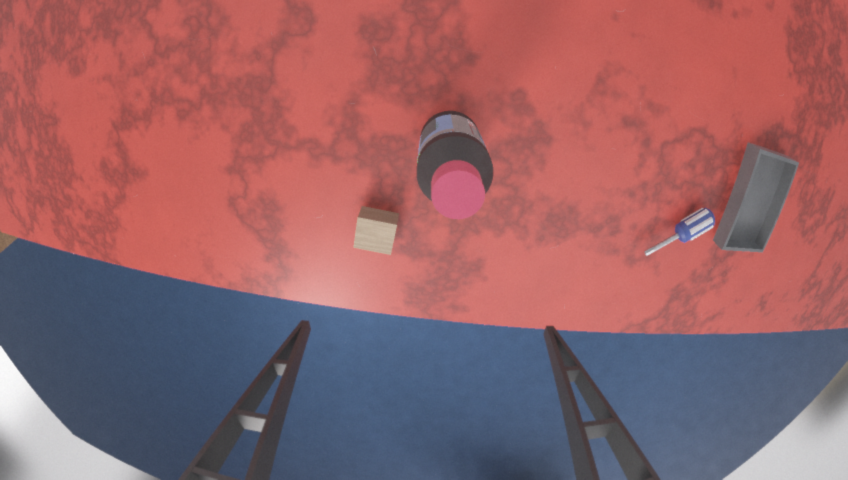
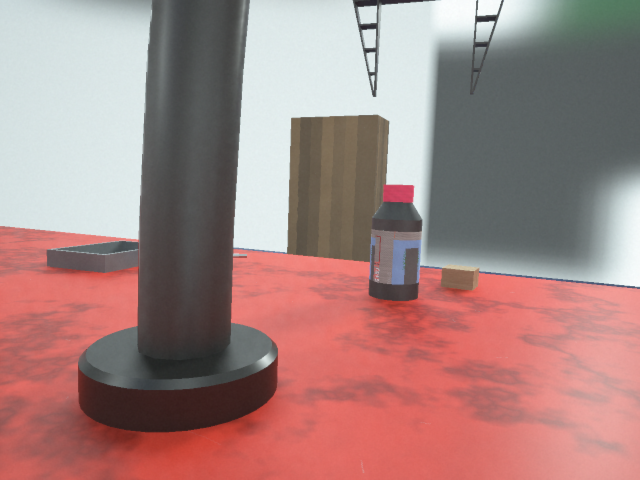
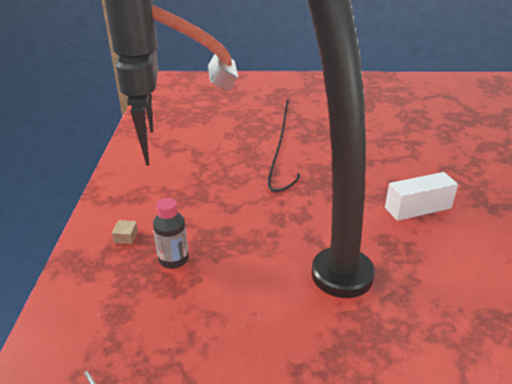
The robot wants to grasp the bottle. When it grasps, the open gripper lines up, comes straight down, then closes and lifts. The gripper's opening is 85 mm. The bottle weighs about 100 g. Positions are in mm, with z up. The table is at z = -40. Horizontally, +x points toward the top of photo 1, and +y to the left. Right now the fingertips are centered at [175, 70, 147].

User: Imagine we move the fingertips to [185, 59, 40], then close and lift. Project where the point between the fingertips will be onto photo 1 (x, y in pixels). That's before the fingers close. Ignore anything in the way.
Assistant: [450, 183]

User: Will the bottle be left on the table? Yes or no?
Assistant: No
